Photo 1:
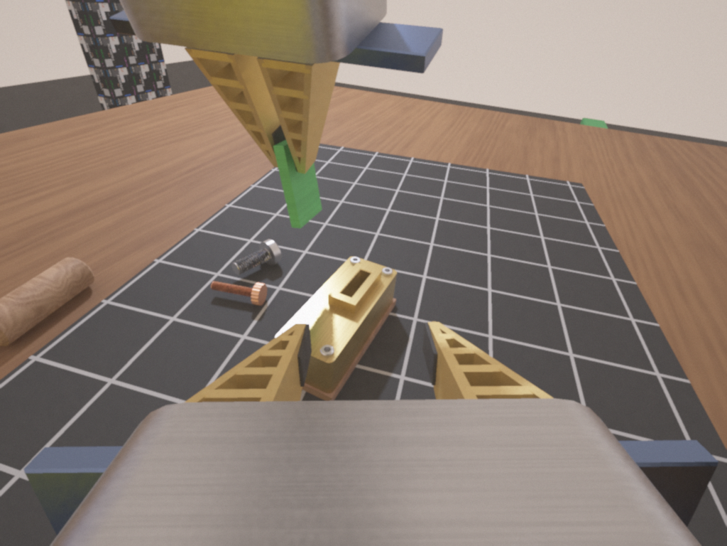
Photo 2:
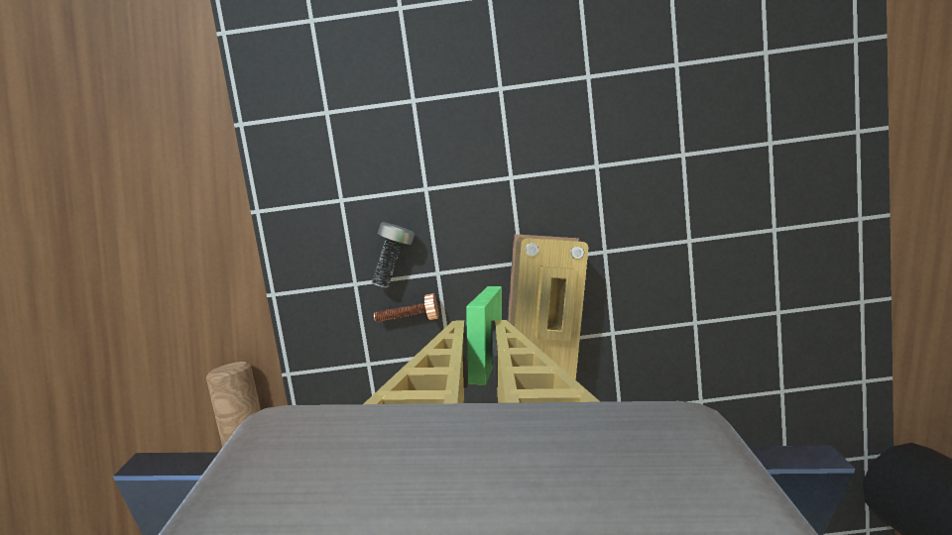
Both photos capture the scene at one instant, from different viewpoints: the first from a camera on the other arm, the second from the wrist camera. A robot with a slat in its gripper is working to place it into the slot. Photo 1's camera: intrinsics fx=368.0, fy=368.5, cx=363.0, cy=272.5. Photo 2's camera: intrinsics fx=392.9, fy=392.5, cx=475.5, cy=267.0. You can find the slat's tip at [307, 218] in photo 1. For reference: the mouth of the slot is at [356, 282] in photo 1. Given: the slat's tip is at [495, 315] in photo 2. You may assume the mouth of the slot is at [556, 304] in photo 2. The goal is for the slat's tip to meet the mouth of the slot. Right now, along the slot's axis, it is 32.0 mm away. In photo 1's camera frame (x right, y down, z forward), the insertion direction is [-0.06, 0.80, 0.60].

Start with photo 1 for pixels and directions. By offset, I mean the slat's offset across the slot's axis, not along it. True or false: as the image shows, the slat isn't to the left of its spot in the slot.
False
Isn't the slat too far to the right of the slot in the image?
No
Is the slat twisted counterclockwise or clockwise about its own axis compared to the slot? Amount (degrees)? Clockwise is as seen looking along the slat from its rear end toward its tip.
4 deg counterclockwise
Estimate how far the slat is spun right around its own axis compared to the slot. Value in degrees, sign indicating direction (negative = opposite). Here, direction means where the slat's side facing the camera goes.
4
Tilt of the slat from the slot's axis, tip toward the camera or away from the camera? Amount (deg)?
5 deg toward
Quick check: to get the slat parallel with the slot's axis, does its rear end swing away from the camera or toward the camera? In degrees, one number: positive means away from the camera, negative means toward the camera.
-5
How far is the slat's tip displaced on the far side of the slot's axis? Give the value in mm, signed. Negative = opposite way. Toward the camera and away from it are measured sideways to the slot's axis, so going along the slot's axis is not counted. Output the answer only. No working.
15.5
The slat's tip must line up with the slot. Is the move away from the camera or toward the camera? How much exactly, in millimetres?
15.5 mm toward
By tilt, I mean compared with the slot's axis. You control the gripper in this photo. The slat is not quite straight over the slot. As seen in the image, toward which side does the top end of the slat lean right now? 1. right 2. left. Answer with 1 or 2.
2
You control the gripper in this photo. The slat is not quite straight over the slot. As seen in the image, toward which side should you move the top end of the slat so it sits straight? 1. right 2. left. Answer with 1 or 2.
1
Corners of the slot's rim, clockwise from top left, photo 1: [360, 269], [371, 272], [351, 297], [340, 292]
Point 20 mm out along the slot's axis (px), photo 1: [358, 253]
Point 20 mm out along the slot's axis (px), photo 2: [566, 313]
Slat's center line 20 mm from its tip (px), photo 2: [487, 328]
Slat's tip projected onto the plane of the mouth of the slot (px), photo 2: [492, 300]
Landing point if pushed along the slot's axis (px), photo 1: [309, 265]
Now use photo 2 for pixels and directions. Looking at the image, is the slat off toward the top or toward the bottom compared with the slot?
It's off toward the top of the image.
